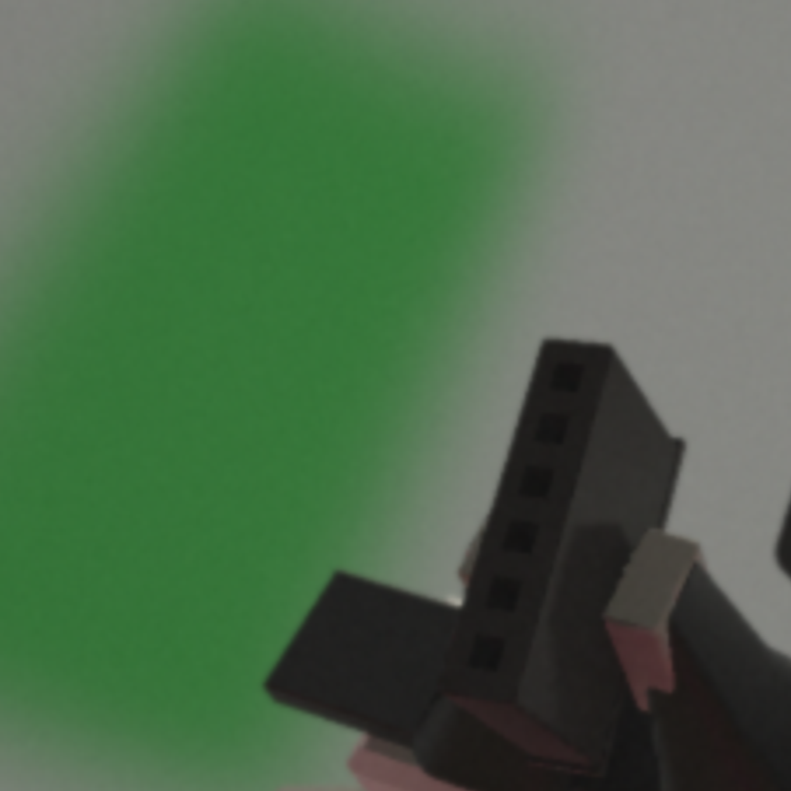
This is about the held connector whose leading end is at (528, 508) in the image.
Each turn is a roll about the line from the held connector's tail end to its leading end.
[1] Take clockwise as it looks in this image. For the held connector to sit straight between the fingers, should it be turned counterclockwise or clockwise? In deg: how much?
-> clockwise, 7.4 deg
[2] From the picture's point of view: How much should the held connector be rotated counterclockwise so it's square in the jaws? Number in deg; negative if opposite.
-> -7.4
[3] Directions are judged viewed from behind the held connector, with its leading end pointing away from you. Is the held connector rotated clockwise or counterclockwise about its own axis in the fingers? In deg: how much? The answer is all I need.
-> clockwise, 7.4 deg
